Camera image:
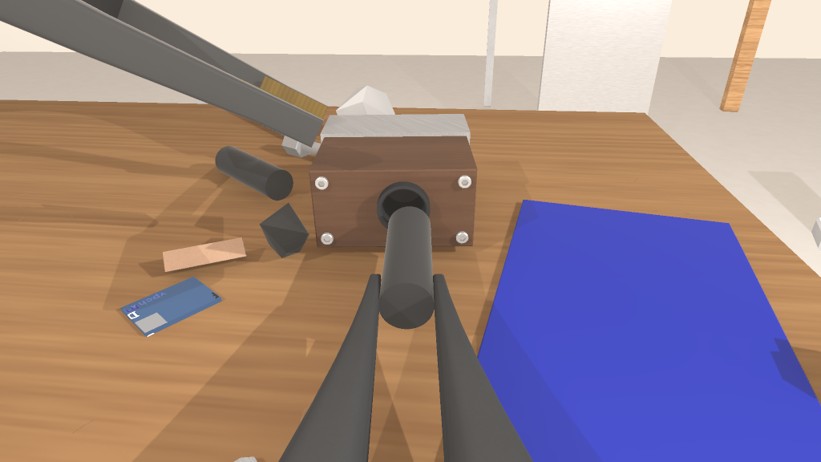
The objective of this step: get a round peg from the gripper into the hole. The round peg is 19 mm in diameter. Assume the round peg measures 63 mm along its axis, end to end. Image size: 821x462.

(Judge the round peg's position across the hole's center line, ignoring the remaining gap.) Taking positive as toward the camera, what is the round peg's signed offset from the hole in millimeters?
-5.5 mm
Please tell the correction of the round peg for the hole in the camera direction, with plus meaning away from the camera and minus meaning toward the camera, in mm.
-5.5 mm
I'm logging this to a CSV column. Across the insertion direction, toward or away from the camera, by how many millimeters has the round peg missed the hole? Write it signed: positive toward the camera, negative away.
-5.5
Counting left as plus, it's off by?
-2.8 mm
